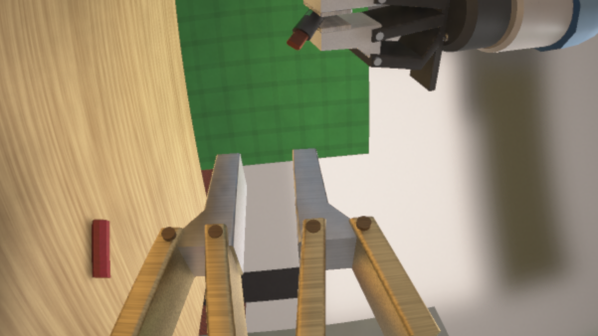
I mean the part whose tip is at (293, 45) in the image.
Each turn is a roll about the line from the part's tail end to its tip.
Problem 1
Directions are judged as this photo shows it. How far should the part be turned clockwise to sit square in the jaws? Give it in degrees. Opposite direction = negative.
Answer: -30

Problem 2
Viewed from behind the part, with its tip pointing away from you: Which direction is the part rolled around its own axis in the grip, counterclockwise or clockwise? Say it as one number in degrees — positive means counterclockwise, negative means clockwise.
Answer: 30

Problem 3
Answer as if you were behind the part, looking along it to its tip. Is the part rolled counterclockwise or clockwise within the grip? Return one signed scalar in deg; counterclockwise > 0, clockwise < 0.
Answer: 30
